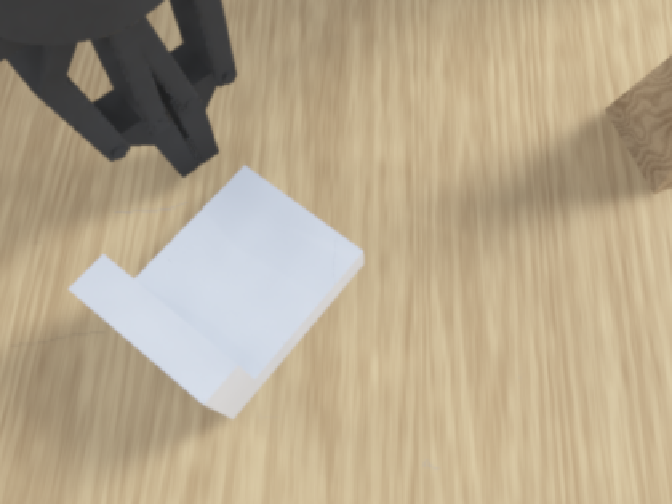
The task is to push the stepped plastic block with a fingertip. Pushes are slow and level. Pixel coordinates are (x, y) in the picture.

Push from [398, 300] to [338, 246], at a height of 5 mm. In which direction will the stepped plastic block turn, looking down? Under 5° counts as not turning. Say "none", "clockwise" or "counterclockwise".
counterclockwise
